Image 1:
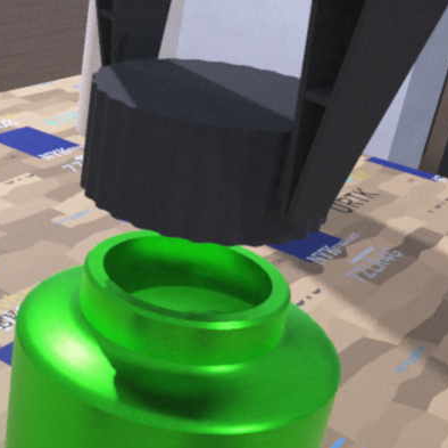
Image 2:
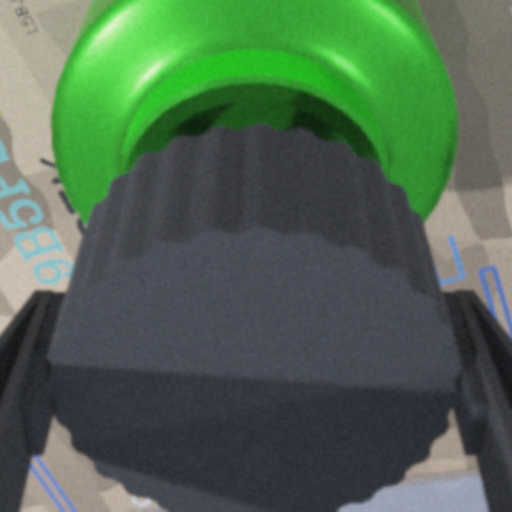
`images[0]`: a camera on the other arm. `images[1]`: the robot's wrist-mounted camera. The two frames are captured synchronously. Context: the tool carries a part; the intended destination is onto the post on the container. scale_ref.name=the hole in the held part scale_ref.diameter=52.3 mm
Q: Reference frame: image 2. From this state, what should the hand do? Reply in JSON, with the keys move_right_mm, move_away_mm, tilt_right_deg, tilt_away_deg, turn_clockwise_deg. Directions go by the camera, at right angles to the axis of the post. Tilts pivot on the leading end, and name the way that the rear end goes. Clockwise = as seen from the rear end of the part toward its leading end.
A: {"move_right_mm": -0.2, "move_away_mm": -0.1, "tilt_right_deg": 0, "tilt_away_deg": 0, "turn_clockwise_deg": 0}
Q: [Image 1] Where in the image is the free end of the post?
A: [186, 271]
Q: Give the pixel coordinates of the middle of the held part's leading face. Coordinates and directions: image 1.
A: [201, 193]
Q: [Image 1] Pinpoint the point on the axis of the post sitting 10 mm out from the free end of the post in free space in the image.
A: [193, 234]
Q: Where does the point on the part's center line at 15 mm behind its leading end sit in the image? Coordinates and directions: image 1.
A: [212, 131]
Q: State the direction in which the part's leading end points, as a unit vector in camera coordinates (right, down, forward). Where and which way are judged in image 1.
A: [-0.08, 0.89, 0.46]
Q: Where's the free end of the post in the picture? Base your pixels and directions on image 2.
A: [254, 199]
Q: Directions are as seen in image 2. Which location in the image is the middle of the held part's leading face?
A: [254, 274]
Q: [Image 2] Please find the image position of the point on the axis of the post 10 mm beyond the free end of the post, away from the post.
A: [253, 233]
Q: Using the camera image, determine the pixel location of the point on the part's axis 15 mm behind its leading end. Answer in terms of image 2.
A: [254, 342]
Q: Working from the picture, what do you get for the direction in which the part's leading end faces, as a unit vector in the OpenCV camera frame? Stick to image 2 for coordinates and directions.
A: [0.01, -0.48, 0.88]
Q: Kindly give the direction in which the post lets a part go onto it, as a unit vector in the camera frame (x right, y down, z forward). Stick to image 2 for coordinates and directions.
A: [0.00, -0.48, 0.88]
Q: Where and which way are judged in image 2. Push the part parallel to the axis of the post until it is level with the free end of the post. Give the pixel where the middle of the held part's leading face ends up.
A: [255, 199]
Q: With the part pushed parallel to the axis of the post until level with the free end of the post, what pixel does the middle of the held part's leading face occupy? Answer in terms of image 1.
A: [187, 272]
